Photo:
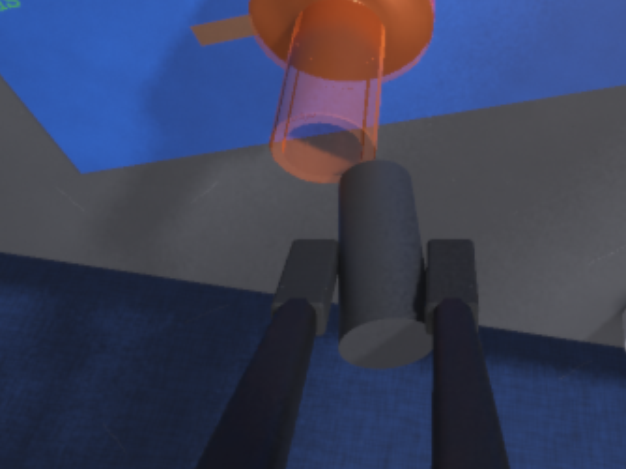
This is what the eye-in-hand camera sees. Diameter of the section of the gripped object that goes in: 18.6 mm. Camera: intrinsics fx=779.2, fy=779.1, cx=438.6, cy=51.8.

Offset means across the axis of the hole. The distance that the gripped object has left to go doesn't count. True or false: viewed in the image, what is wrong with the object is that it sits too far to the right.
True
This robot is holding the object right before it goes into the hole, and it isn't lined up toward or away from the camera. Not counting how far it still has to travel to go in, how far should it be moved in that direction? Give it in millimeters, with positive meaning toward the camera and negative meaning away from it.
+7.2 mm
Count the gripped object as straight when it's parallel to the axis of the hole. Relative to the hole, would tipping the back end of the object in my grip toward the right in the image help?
No
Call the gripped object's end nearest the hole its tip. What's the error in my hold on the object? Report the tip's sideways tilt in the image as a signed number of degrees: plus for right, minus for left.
-7°
